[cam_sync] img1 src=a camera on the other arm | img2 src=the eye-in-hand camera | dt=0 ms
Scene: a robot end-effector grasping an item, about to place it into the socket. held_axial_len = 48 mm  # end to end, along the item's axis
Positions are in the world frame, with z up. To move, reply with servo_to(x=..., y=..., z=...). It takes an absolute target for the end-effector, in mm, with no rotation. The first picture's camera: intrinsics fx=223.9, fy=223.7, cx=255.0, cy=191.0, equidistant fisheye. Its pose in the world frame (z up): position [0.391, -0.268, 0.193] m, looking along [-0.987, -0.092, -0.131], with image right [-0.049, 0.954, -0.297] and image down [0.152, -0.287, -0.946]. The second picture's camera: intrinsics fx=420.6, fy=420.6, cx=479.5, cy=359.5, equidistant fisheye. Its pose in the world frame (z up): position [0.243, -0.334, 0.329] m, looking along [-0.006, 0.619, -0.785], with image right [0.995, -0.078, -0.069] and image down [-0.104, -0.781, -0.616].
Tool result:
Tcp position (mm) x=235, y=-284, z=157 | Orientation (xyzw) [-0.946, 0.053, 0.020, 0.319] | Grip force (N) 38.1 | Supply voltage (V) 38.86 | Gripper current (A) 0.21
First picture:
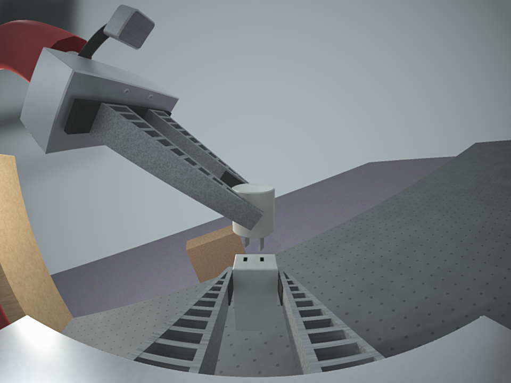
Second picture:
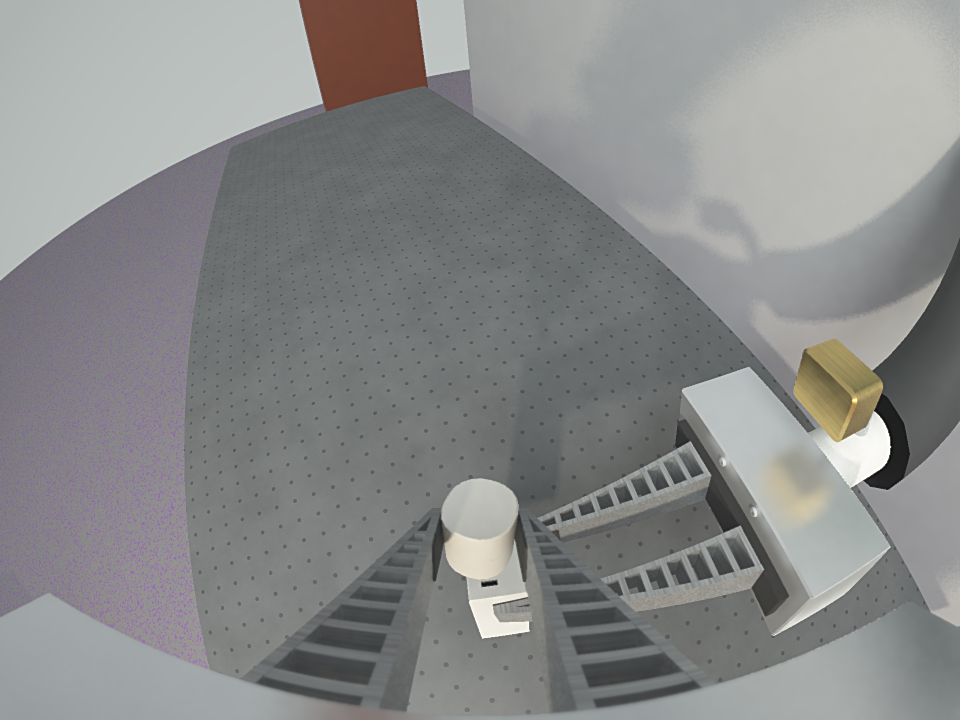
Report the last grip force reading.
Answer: 38.1 N

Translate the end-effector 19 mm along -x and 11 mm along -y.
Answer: servo_to(x=216, y=-295, z=157)
